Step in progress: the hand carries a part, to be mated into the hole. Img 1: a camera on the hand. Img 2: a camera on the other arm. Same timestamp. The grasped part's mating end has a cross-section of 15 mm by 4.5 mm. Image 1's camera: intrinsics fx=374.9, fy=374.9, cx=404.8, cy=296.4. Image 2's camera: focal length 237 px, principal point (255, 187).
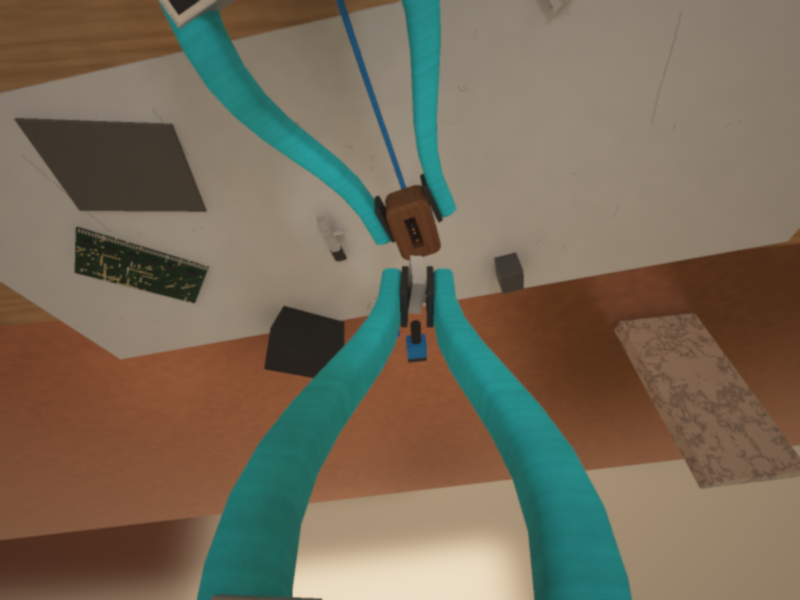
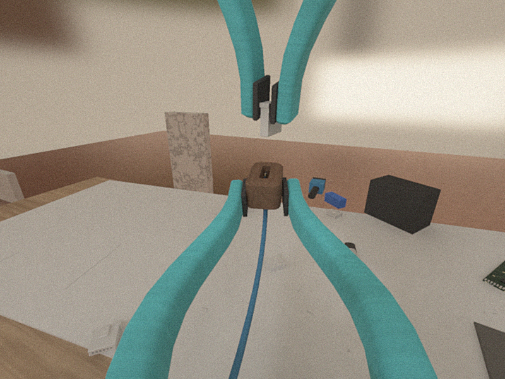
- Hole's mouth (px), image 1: (414, 233)
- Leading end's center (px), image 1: (413, 269)
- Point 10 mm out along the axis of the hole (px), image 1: (416, 246)
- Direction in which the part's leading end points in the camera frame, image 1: [-0.06, -0.74, 0.67]
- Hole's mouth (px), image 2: (265, 171)
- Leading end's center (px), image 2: (271, 134)
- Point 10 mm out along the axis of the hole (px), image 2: (264, 155)
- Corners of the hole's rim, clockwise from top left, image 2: (262, 165), (271, 166), (268, 178), (258, 178)
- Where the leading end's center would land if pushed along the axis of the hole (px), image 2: (271, 169)
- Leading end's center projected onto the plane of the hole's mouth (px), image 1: (409, 240)

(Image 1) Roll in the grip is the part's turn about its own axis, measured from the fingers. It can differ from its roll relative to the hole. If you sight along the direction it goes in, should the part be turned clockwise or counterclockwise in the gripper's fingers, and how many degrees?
Counterclockwise, 7 degrees

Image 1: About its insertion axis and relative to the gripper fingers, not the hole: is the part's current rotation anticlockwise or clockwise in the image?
clockwise

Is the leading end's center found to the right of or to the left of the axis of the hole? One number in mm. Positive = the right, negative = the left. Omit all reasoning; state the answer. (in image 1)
-2.6

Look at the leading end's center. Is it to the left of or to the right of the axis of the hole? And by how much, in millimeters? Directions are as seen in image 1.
Left, 2.6 mm

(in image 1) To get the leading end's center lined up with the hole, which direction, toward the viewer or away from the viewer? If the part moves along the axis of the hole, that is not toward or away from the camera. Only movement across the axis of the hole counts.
Toward

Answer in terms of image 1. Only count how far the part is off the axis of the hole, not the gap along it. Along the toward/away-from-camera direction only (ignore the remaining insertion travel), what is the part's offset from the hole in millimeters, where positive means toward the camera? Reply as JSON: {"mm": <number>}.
{"mm": -3.3}

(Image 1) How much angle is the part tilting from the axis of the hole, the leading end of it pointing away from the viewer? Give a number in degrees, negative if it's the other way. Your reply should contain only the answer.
-5

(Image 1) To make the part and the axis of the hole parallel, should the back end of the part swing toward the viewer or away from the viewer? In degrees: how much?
Toward, 5°

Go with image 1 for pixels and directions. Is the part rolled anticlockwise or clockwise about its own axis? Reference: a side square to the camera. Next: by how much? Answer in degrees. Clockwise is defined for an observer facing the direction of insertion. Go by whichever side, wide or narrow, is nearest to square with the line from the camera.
Clockwise, 11°

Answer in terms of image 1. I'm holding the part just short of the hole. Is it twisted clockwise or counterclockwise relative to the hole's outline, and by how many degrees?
Clockwise, 23 degrees.

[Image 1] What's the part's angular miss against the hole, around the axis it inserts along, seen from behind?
23 degrees clockwise

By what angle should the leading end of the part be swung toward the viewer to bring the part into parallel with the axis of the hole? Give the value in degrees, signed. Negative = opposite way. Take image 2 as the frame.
-5

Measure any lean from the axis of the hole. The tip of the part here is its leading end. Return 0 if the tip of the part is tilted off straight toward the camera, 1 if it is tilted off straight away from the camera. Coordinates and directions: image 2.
0
